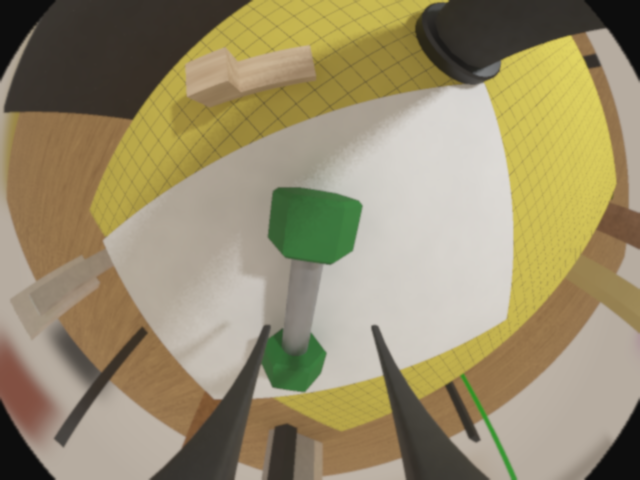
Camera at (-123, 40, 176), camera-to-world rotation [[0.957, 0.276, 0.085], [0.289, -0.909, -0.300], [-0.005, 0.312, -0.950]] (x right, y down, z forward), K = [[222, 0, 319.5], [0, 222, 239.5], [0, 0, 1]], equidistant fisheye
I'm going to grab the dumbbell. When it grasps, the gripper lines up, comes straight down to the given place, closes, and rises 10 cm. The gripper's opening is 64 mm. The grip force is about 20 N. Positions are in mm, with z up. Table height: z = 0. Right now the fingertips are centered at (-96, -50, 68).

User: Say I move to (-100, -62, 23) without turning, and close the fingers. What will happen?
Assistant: It's held firmly, and lifts cleanly.

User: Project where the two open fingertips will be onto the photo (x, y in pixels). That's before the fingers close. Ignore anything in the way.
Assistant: (273, 301) and (349, 302)

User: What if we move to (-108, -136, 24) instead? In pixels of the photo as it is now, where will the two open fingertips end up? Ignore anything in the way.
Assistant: (253, 354) and (315, 358)

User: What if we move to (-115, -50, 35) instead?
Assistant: (255, 292) and (339, 293)

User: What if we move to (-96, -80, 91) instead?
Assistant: (257, 379) and (357, 382)

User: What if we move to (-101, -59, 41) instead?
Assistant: (268, 310) and (353, 311)
